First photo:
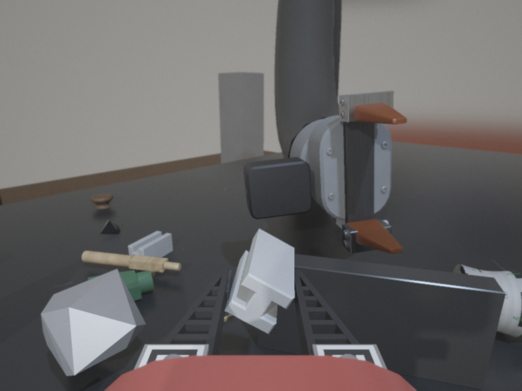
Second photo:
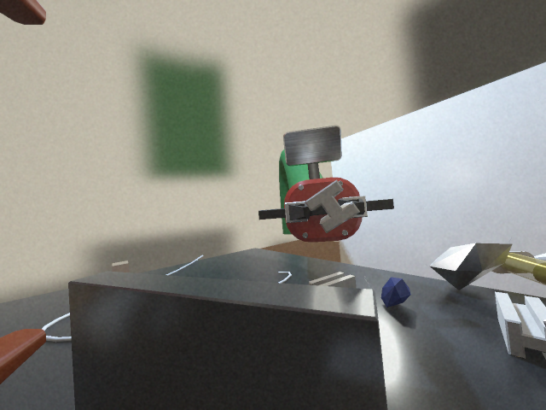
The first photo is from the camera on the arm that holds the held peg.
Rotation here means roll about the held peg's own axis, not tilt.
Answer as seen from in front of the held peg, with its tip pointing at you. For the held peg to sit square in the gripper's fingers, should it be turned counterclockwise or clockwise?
Clockwise
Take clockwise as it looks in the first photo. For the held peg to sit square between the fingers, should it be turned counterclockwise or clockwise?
Counterclockwise
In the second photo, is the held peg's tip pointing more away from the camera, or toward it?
Toward
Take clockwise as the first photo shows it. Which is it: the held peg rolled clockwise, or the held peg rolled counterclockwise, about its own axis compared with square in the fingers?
Clockwise
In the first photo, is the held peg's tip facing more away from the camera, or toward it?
Away
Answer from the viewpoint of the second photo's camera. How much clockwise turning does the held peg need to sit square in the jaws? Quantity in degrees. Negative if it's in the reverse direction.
+29
